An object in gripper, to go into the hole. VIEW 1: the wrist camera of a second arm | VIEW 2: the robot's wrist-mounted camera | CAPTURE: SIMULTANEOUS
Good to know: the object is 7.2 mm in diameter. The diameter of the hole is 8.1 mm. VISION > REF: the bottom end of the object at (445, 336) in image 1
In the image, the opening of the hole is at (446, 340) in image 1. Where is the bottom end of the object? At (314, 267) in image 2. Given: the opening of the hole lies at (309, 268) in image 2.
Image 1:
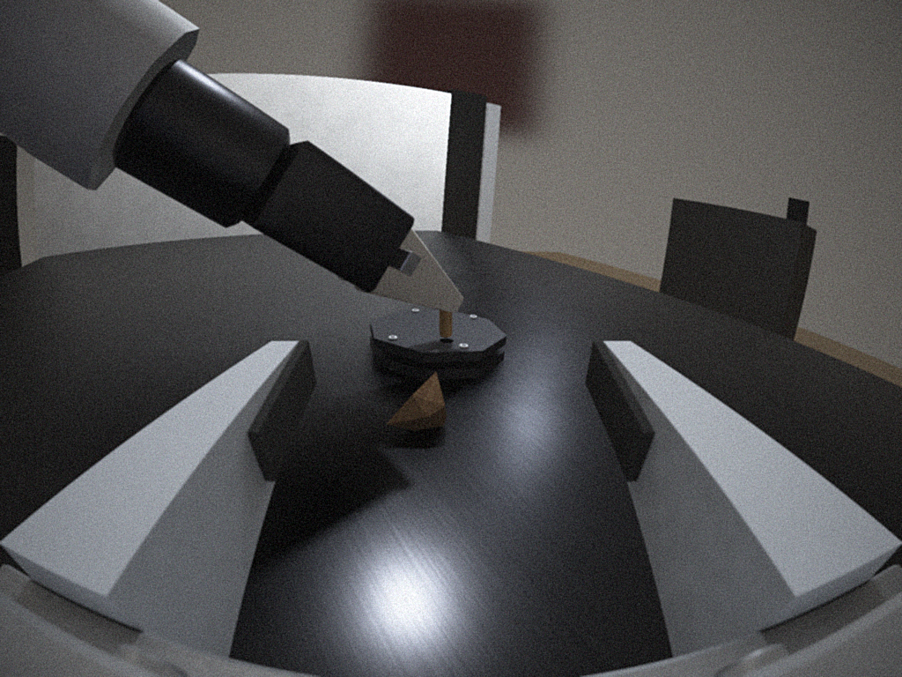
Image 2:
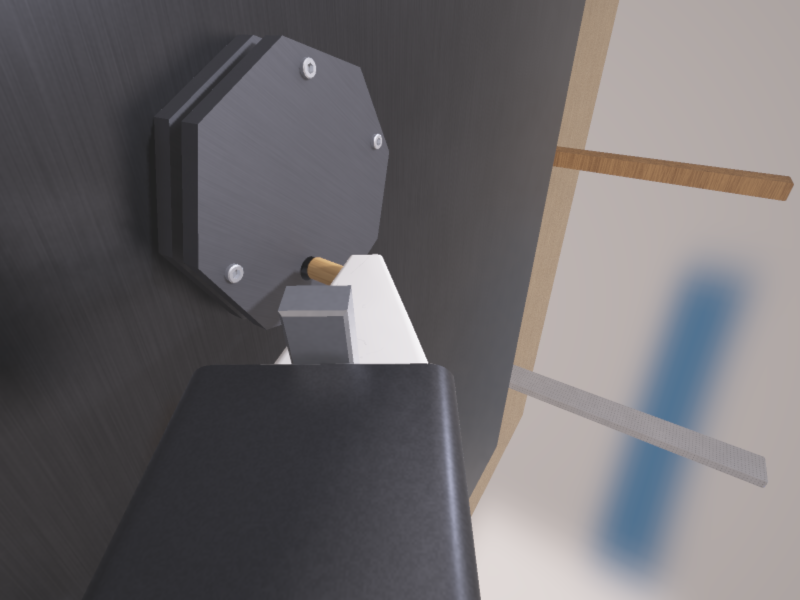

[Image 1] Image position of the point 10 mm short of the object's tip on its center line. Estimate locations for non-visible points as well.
(445, 319)

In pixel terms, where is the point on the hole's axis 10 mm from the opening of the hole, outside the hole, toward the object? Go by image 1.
(447, 323)

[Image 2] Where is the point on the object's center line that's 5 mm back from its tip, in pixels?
(325, 271)

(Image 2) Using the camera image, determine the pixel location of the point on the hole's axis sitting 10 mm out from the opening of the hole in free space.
(333, 276)

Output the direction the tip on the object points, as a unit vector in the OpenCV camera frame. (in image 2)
[-0.81, -0.31, 0.50]

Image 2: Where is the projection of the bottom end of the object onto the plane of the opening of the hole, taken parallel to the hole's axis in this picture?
(308, 265)

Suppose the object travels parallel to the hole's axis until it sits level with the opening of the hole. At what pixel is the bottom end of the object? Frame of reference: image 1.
(445, 339)

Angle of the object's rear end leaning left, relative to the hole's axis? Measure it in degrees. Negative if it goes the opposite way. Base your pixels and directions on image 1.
4

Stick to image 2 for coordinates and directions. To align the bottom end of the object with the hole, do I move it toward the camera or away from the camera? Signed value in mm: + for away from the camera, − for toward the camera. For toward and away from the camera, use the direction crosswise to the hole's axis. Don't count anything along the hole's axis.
0.7
